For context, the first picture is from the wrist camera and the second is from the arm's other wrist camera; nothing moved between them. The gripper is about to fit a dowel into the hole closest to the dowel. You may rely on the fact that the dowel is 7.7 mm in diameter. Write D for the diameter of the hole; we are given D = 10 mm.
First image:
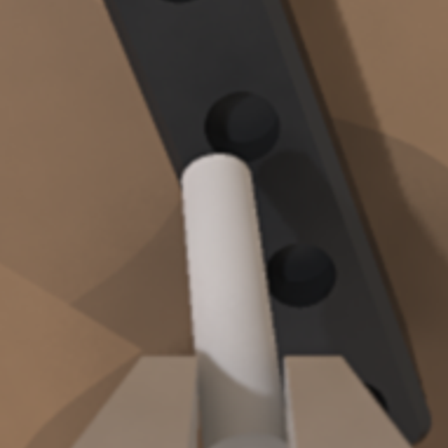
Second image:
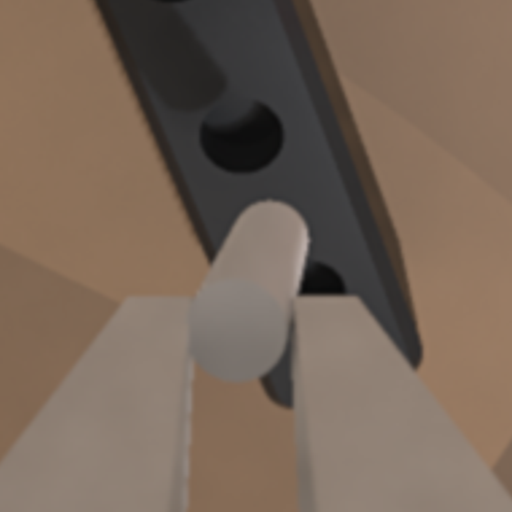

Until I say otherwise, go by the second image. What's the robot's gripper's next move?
Swing the dowel's back end 5° right and 21° to the far side, pivoting on its tip. Shift the dowel 2.9 mm left and 1.4 mm to the near side. Then guide it straight in.
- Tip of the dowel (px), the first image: (216, 180)
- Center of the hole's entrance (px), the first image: (242, 127)
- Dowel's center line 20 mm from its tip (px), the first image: (232, 322)
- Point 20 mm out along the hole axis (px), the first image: (242, 191)
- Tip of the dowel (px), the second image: (270, 238)
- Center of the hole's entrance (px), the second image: (241, 136)
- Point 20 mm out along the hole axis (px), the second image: (241, 227)
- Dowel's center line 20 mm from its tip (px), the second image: (253, 284)
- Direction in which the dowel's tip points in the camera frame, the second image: [0.10, 0.02, 1.00]
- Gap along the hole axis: 20.0 mm
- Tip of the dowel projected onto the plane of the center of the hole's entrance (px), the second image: (266, 147)
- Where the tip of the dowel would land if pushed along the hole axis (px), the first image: (219, 117)

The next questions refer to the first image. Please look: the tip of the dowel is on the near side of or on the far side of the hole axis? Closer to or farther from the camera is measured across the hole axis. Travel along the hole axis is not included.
Near side

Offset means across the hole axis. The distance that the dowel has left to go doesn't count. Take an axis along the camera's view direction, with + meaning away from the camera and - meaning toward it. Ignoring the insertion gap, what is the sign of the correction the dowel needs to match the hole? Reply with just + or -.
+
